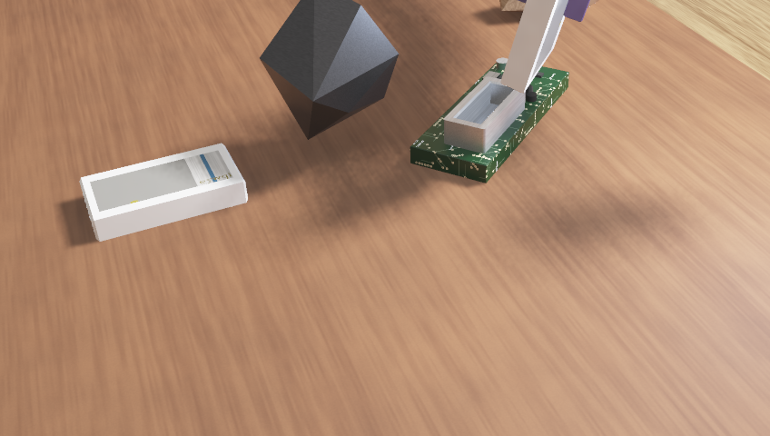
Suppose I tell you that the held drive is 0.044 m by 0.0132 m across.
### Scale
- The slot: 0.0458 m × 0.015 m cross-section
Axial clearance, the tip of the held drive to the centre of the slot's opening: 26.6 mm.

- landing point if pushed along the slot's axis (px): (524,111)

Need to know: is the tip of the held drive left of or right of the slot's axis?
right

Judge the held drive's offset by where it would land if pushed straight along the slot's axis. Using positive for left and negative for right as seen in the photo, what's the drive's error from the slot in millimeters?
-21 mm
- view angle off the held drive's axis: 52°
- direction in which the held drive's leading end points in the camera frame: [-0.15, 0.64, 0.76]
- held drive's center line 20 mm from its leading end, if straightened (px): (528,32)
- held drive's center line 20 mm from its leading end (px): (537,37)

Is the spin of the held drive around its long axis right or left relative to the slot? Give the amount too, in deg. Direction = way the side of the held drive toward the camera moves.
right, 3°
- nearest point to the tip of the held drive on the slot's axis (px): (486,58)

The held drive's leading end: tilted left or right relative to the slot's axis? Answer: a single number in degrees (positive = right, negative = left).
-13

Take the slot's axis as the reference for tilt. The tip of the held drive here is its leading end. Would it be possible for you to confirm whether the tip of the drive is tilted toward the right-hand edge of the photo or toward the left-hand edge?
It is tilted toward the left-hand edge.
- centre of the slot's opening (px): (485,101)

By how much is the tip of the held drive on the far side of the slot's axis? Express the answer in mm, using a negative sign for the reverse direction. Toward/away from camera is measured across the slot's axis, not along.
-10

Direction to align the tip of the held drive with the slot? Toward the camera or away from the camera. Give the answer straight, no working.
away
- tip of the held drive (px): (526,67)

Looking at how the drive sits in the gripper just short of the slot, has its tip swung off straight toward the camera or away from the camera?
Its tip has swung 13° away from the camera.

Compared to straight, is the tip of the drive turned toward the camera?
No
